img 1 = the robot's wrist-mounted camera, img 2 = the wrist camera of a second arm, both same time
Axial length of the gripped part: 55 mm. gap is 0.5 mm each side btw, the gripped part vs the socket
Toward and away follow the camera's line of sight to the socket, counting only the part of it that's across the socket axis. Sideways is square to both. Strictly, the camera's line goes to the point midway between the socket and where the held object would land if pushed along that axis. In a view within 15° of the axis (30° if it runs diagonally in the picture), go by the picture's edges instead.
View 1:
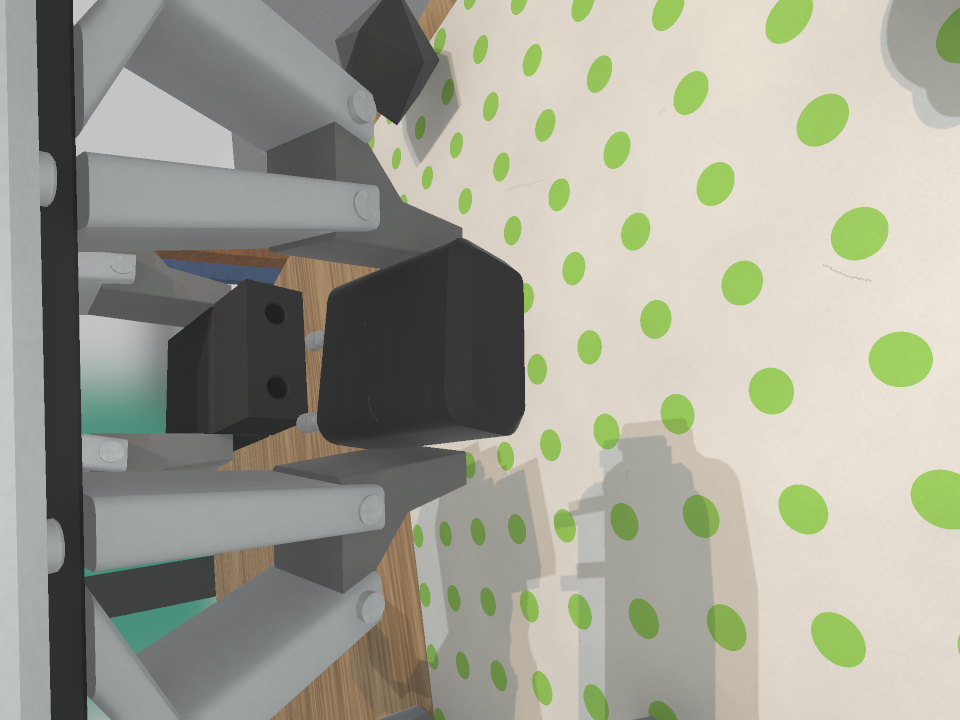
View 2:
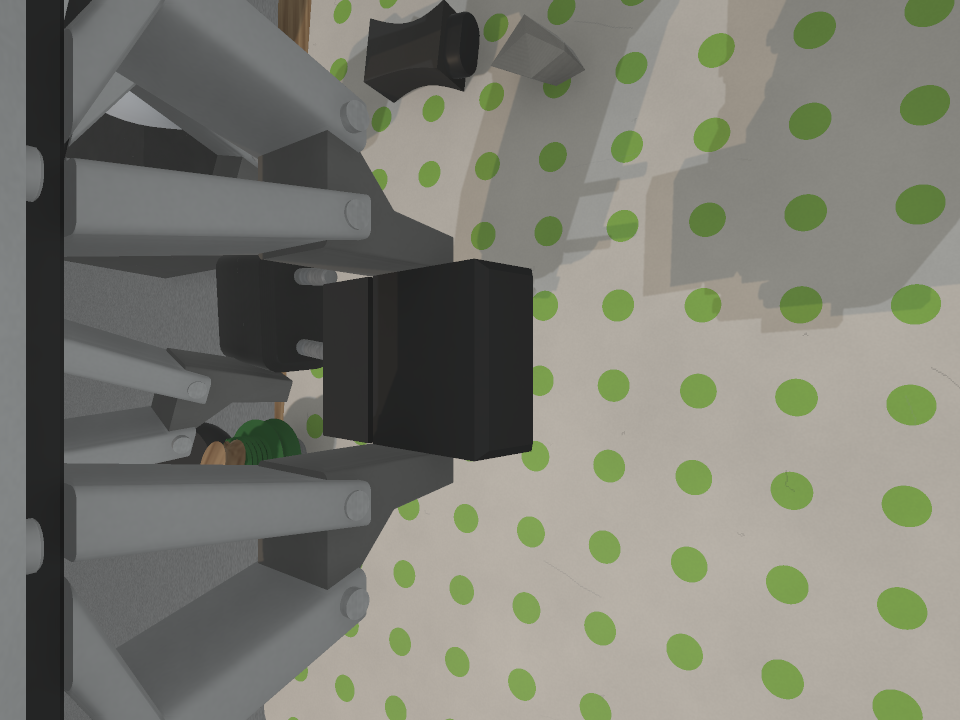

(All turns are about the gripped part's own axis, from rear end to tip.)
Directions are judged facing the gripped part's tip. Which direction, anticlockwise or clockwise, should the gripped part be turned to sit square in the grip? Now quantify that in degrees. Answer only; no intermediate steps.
Clockwise, 14 deg
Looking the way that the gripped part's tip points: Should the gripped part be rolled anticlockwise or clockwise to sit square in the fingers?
Anticlockwise
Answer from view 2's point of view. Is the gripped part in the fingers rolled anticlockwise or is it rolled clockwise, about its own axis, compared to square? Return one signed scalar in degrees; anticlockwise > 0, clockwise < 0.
14
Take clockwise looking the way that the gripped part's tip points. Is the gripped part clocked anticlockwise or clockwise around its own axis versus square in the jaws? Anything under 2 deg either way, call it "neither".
Clockwise
